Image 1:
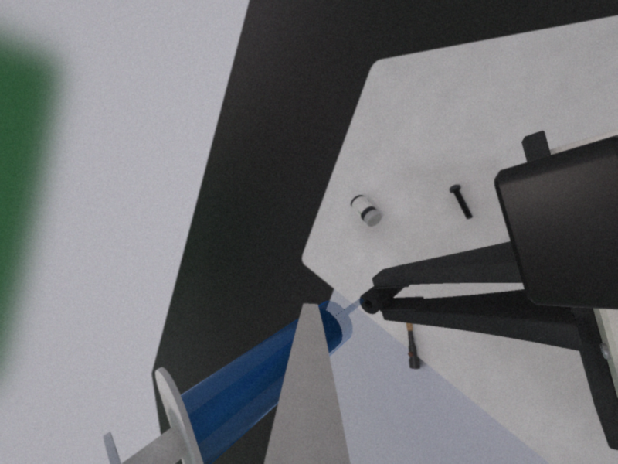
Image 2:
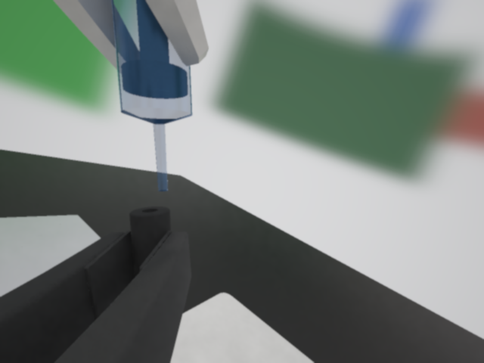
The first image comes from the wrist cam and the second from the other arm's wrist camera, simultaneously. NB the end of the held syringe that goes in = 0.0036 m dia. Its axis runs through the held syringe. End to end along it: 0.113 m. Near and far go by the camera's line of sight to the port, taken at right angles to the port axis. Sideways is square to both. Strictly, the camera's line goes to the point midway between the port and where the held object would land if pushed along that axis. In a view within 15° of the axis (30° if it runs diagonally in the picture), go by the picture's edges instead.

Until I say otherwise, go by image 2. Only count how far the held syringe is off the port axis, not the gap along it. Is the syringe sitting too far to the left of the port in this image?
No

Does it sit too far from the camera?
No.

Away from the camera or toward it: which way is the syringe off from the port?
toward
